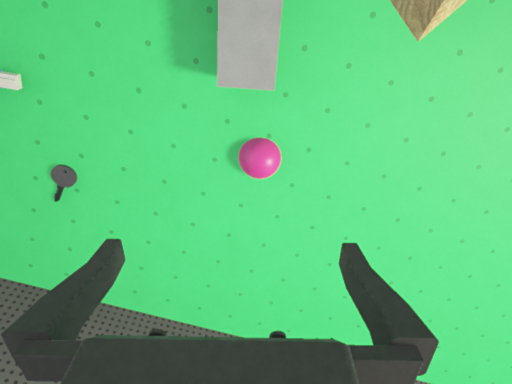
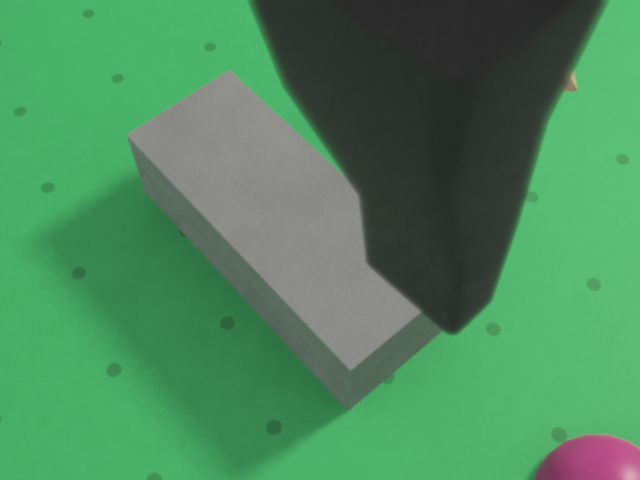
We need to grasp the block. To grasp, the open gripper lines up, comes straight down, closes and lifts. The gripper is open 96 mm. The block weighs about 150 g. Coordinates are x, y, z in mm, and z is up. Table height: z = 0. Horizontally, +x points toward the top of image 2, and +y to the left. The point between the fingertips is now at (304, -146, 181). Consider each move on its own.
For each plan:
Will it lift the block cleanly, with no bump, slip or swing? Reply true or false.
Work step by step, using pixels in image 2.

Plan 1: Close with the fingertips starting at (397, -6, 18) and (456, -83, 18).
Open fingertips: (63, 175) and (285, 49)
Their height above the table: 18 mm
Way in: clear.
Between the pads: nothing. They close 2 mm to the side of it.
Answer: false

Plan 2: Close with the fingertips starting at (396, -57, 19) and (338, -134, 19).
Open fingertips: (208, 174) and (441, 327)
Their height above the table: 19 mm
Way in: a finger hits the block at (188, 161).
Answer: false

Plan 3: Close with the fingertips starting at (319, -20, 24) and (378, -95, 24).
Open fingertips: (62, 381) and (318, 210)
Their height above the table: 24 mm
Way in: a finger hits the block at (307, 180).
Answer: false
